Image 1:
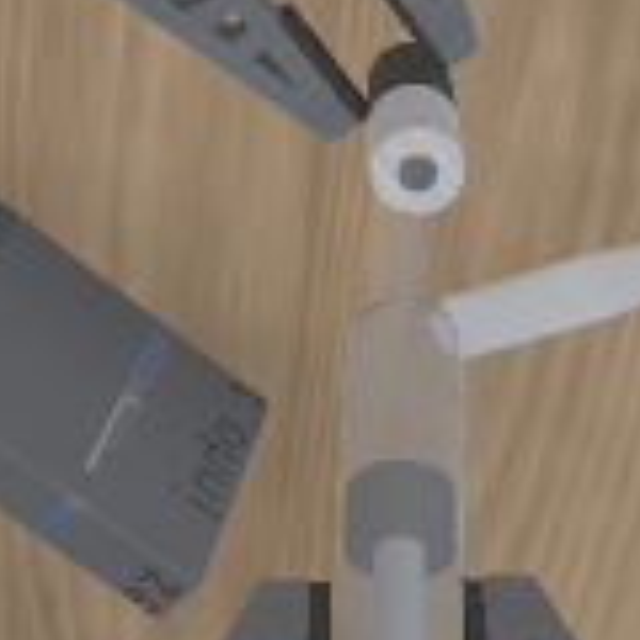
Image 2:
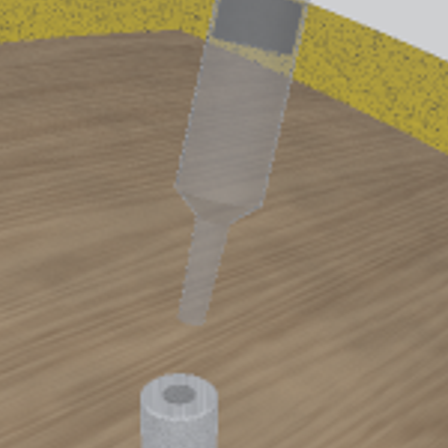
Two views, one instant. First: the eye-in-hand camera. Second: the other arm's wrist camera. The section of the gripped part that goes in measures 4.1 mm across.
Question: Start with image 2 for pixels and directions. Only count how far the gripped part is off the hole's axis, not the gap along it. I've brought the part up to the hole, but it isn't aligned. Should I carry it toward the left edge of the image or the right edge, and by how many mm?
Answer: The left edge, 1 mm
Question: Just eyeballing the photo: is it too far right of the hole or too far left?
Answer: It's too far right.
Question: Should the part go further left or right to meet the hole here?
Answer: left
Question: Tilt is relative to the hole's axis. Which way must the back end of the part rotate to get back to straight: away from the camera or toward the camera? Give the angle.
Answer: Toward the camera, 14°
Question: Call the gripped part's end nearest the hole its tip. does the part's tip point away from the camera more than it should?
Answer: no
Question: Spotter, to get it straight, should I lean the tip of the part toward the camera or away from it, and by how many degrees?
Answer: Away from the camera, 14°
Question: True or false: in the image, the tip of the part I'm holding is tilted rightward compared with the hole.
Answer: False
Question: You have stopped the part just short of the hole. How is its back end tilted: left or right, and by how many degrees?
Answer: Right, 12°
